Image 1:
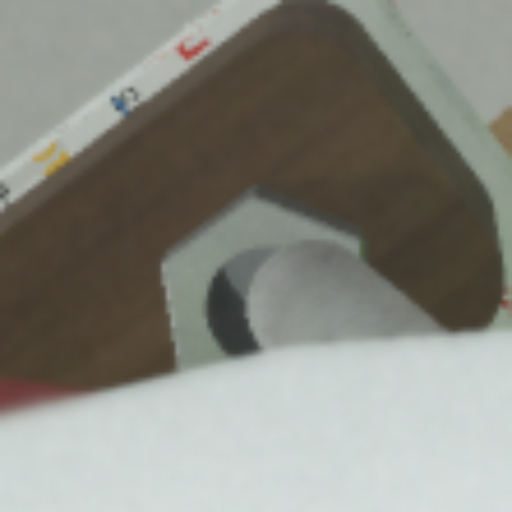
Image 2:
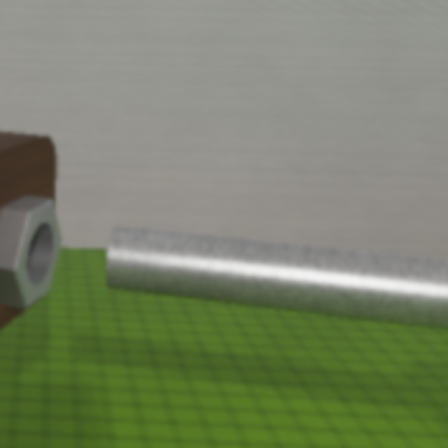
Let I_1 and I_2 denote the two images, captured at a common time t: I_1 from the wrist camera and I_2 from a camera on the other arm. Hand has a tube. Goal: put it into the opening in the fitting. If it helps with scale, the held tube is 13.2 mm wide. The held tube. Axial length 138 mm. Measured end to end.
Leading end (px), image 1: (313, 306)
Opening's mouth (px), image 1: (270, 309)
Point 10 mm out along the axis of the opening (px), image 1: (265, 331)
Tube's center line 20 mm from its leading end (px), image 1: (337, 332)
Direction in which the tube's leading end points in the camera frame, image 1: [-0.21, -0.17, 0.96]
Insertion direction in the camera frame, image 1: [-0.07, -0.28, 0.96]
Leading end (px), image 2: (111, 257)
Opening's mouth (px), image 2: (40, 253)
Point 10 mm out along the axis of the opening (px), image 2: (85, 261)
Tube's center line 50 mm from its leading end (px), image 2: (371, 286)
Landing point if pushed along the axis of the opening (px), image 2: (52, 247)
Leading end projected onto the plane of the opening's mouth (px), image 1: (318, 276)

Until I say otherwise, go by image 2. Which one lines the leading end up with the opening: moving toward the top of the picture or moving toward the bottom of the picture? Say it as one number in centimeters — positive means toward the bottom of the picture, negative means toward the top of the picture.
0.18

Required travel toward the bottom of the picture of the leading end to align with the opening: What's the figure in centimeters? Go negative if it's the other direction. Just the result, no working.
0.18

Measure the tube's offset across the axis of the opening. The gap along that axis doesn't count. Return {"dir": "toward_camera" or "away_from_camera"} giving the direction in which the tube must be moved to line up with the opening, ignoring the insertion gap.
{"dir": "toward_camera"}

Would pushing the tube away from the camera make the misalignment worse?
Yes

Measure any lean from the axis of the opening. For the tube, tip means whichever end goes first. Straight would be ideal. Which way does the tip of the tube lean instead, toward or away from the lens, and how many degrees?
Toward the lens, 10°
